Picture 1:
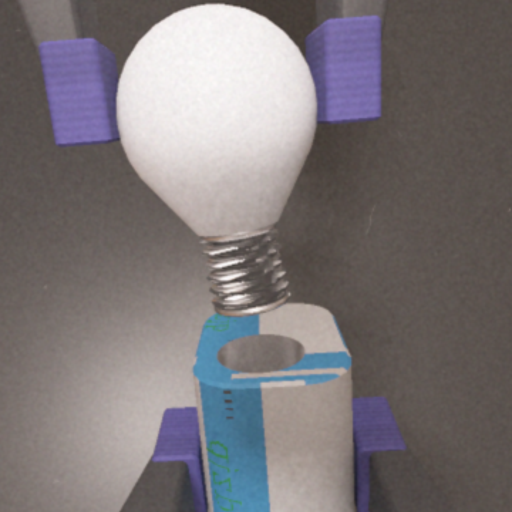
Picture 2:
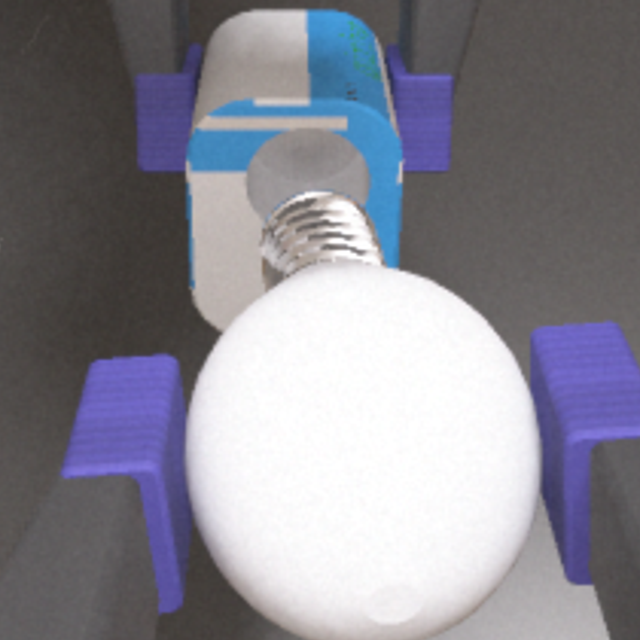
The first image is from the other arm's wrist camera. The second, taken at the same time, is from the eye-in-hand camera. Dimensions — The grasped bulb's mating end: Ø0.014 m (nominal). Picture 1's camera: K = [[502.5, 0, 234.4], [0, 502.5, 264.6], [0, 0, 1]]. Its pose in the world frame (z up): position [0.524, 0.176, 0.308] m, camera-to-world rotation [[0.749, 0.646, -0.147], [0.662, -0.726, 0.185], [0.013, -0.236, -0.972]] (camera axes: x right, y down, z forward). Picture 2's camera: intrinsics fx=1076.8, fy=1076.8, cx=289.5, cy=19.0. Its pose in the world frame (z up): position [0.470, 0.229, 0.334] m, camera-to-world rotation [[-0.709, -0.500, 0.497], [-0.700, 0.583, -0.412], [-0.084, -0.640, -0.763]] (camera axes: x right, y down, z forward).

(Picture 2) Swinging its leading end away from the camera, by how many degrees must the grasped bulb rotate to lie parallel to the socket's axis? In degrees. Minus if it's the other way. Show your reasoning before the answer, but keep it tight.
Leading end at (317,236)
30 mm back along its center line: (356,425)
If it were straight, that would be at (324,414)
The difference has a component of 14.2 px away from the camera
At about 8.63 px/mm, that's 14.2 / 8.63 = 1.6 mm
Its rear end leans asin(1.6 / 30) = 3° that way, so its leading end points toward the camera
Answer: 3
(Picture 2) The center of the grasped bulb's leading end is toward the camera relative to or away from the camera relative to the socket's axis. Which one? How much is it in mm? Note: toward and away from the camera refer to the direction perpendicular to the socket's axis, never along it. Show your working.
Picture 2: leading end at (317,236), socket at (307,183)
Picture 1: leading end at (251,304), socket at (260,352)
Let g be the gap along the axis, d the offset away from picture 2's camera, and s the offset to the right in picture 2
s ≈ 0.9 mm
In picture 2 it looks 6.2 mm out along the axis: 0.5 g + 0.87 d - 0.01 s = 6.2
In picture 1 it looks 8.4 mm out along the axis: 0.9 g + 0.43 d - 0.01 s = 8.4
Solving: g = 8.2 mm, d = 2.4 mm
Answer: 2.4 mm away
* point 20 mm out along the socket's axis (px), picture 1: (252,241)
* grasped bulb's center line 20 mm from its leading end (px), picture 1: (231,191)
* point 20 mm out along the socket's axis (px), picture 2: (310,276)
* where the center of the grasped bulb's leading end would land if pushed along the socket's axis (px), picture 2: (315,201)
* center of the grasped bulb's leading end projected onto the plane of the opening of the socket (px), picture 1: (255,346)
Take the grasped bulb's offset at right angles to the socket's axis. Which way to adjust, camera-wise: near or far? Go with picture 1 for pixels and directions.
Near.
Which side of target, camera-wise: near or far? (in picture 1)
Far.
